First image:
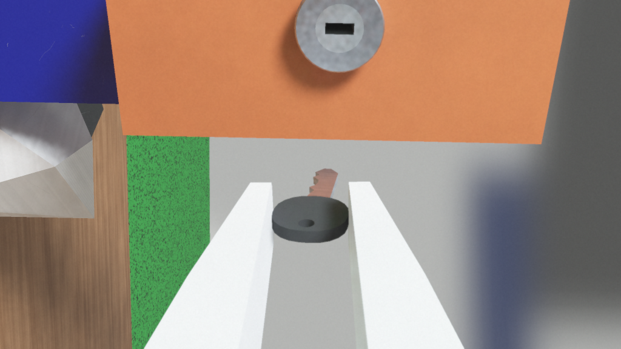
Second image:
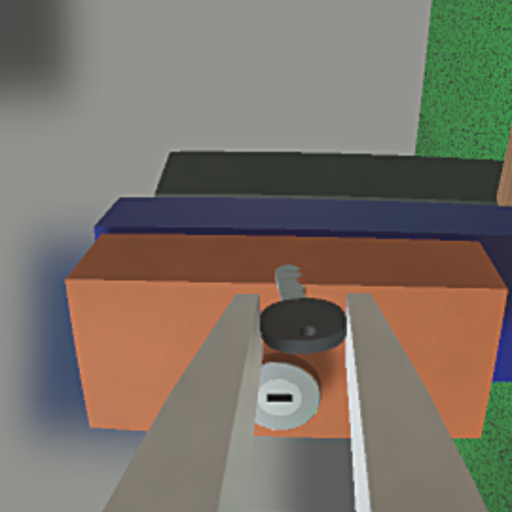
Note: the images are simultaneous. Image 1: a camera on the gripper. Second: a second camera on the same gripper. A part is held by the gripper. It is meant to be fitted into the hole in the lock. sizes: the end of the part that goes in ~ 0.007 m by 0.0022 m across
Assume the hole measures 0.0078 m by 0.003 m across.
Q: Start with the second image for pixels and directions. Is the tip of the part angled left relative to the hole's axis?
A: Yes

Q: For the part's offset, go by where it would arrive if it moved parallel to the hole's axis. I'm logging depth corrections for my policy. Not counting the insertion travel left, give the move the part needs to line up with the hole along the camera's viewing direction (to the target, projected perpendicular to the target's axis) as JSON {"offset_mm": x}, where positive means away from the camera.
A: {"offset_mm": 41.7}

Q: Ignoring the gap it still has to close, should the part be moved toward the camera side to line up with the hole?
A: No

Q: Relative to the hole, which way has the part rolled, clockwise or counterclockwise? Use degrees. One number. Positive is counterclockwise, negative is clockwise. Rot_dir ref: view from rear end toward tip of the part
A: +1.9

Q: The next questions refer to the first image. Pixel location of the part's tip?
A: (327, 172)

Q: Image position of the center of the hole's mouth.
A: (339, 28)

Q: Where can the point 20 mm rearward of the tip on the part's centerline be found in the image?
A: (316, 201)

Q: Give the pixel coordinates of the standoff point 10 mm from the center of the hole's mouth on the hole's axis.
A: (340, 36)

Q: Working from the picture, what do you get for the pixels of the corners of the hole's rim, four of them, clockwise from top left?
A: (325, 22), (354, 23), (353, 34), (324, 34)

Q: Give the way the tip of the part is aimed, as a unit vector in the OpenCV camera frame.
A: [0.17, -0.40, 0.90]

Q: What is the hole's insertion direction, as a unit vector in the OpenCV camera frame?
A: [0.01, -0.42, 0.91]

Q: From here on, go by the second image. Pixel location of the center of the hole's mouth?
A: (279, 397)

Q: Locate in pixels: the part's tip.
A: (286, 268)

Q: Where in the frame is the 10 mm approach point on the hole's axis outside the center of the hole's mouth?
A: (277, 418)

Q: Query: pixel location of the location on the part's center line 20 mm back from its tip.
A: (297, 304)

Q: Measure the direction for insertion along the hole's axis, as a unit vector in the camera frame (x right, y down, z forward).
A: [0.01, -0.42, 0.91]

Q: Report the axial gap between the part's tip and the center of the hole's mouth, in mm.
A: 1.5

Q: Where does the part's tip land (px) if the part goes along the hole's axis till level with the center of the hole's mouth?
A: (287, 266)

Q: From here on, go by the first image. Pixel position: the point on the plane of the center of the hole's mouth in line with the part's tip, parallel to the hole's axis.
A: (327, 169)
